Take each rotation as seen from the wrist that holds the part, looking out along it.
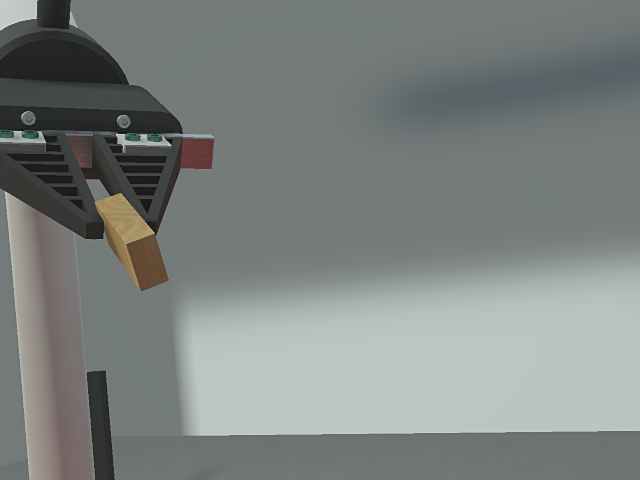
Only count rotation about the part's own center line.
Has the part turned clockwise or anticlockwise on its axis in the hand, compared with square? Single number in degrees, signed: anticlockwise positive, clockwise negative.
-19
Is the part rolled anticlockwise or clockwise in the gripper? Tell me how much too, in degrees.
19° clockwise
